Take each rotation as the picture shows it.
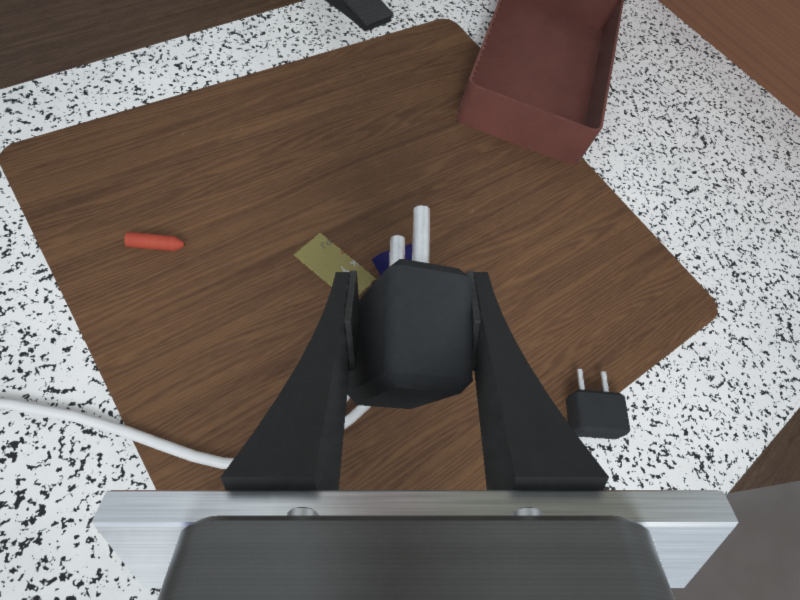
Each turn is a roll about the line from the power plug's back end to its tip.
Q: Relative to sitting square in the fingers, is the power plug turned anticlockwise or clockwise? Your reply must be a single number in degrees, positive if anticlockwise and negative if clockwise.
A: -20
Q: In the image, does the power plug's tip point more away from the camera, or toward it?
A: away
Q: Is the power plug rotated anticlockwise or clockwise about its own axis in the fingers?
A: clockwise
